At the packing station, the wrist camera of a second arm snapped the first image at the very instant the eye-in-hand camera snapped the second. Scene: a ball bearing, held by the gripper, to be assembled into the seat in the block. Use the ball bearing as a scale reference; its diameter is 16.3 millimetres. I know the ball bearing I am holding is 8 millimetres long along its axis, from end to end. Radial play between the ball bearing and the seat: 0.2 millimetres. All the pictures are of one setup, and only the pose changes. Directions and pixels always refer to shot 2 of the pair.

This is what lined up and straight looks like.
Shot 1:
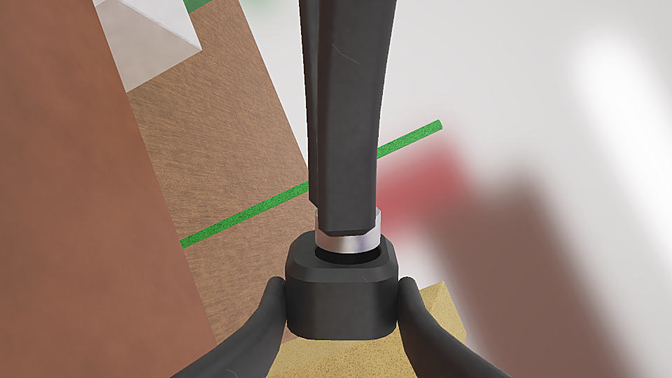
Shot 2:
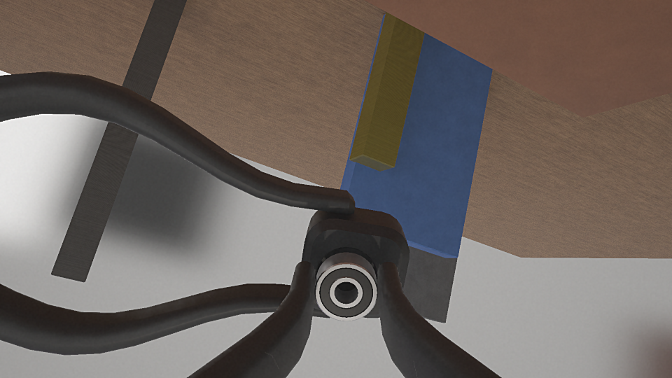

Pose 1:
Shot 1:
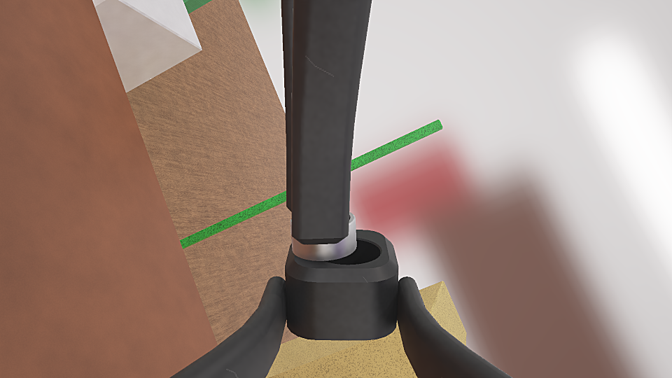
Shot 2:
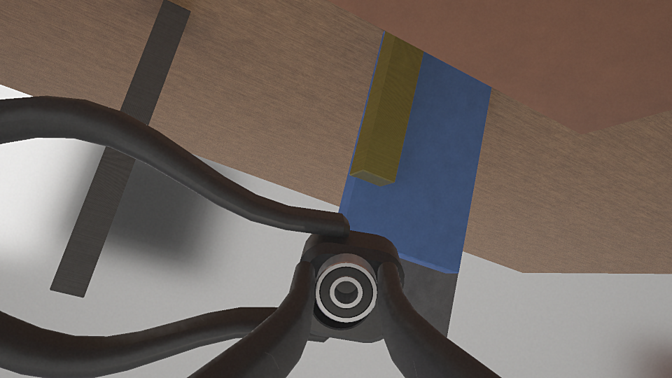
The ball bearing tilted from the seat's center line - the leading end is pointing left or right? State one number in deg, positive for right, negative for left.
0
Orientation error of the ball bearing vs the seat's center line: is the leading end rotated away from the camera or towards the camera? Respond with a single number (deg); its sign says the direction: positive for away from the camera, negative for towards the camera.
3
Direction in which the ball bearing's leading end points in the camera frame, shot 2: [0.03, -0.15, 0.99]

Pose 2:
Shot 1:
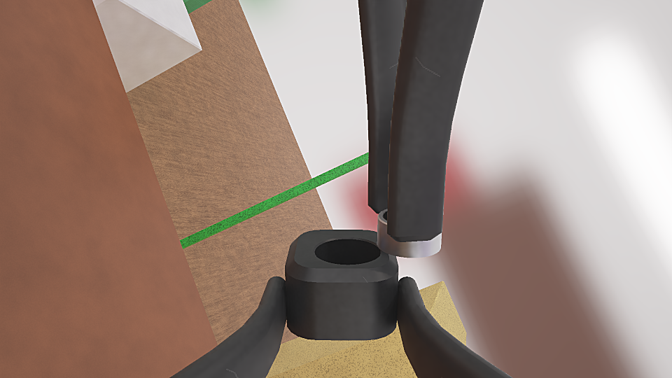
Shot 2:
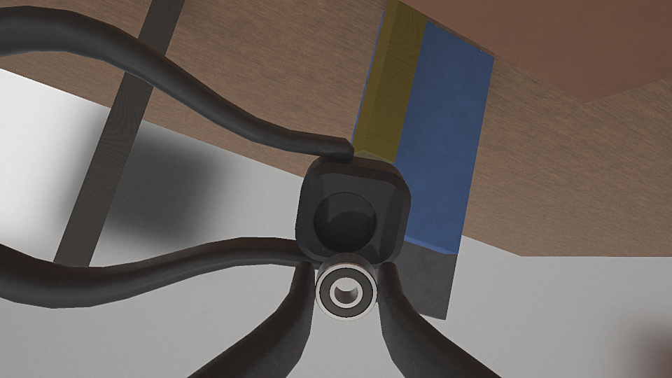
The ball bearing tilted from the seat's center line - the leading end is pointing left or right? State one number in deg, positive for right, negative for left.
0
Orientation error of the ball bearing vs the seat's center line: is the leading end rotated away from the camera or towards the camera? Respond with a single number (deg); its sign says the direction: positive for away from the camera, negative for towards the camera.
0
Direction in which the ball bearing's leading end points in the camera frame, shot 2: [0.03, -0.22, 0.97]

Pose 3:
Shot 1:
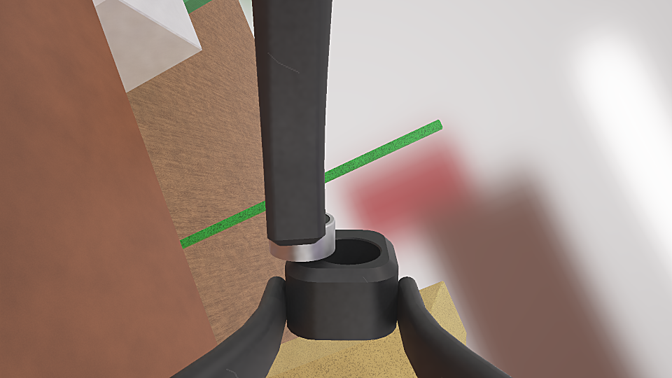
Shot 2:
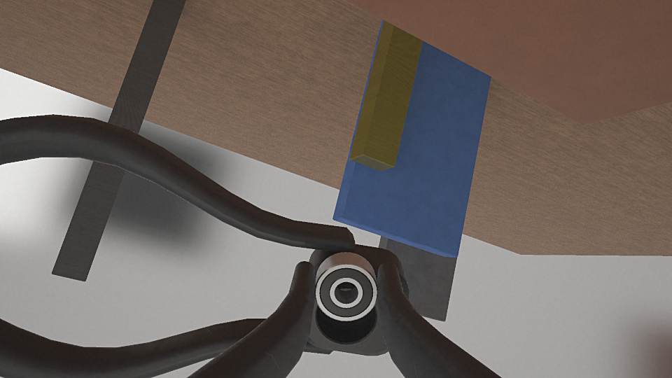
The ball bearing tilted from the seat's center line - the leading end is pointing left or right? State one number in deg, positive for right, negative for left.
-1
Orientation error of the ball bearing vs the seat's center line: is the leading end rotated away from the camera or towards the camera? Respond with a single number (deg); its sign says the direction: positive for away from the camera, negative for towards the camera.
-1
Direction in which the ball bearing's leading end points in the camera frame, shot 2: [0.00, -0.24, 0.97]

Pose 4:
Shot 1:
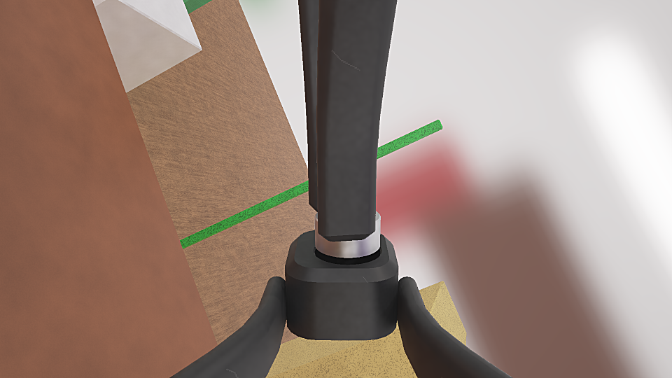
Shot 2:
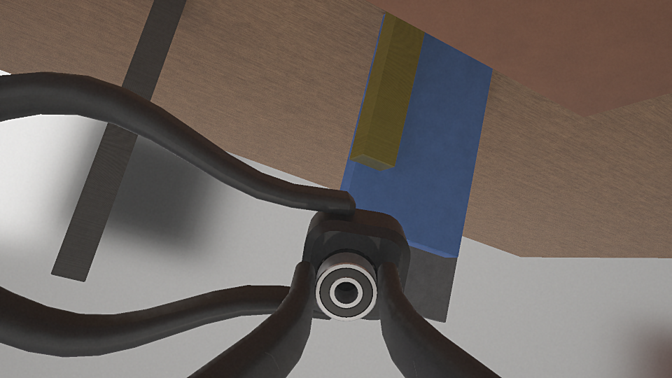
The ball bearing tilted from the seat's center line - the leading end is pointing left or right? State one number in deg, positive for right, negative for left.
0
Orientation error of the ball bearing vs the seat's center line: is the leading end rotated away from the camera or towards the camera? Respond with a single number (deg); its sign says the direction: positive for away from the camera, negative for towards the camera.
0
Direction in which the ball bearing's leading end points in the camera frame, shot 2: [0.02, -0.23, 0.97]
